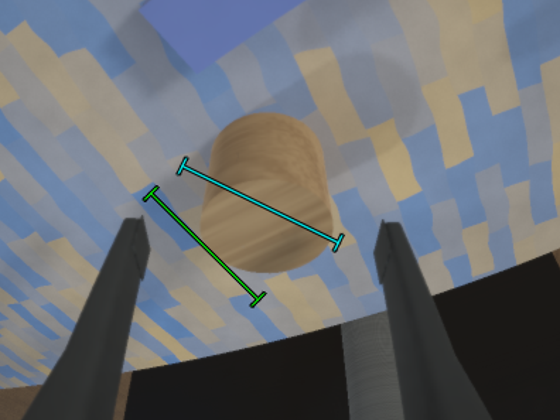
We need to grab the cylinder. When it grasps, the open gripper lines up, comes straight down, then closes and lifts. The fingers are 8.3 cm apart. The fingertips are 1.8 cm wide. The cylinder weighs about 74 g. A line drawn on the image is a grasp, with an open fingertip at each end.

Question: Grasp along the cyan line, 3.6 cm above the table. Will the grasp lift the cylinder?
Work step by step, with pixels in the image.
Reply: Open fingertips: (182, 166) and (338, 242)
Way in: clear.
The fingers overlap it by 1.3 cm from their tips.
Width at the pads: 5.5 cm
Once gripped, the pads press on it head-on.
Weight: about 74 g
Center of mass: (266, 192), 0.1 cm horizontally from the middle of where it's gripped
The pads can hold that.
Answer: Yes.
